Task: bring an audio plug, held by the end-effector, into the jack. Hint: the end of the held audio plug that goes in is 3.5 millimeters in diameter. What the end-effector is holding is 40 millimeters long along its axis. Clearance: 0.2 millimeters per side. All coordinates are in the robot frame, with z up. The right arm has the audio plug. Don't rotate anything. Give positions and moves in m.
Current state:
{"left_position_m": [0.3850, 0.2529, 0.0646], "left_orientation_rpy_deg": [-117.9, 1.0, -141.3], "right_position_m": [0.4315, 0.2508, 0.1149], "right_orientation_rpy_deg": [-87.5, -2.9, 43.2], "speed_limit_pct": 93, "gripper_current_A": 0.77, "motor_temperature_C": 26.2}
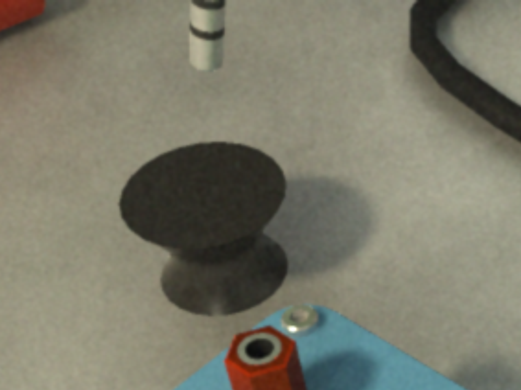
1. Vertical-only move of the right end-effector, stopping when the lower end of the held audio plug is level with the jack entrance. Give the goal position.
[0.4315, 0.2508, 0.0705]
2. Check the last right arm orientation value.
[-87.5, -2.9, 43.2]
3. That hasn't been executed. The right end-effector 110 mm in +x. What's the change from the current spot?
[0.1100, 0.0000, 0.0000]
